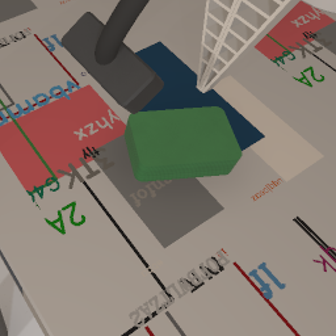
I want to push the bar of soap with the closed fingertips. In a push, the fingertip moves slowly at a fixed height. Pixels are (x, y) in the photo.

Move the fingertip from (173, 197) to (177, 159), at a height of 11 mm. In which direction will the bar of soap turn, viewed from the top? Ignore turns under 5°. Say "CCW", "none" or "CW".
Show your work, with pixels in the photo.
In the photo, it goes mostly up.
The center of mass is at (179, 143).
The push's line passes through the center of mass.
Pushing up, through the center of mass, slides it with almost no turn.
Answer: none
